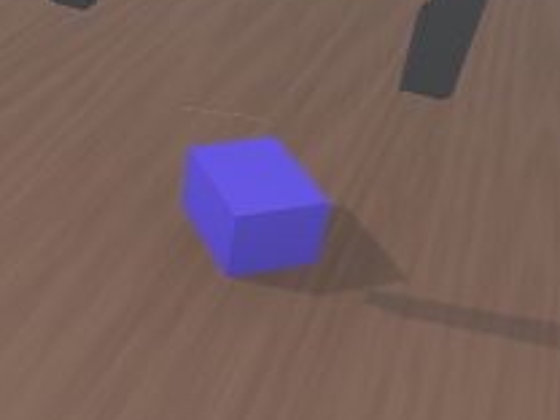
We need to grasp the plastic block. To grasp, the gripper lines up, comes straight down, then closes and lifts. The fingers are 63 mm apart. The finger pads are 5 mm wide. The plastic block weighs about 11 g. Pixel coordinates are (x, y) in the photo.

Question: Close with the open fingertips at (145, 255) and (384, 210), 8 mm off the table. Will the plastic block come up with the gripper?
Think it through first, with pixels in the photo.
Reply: Way in: clear.
The fingers overlap it by 10 mm from their tips.
Width at the pads: 23 mm
Once gripped, the pads press on it head-on.
Weight: about 11 g
Center of mass: (251, 203), 10 mm horizontally from the middle of where it's gripped
The pads can hold that.
Answer: Yes.
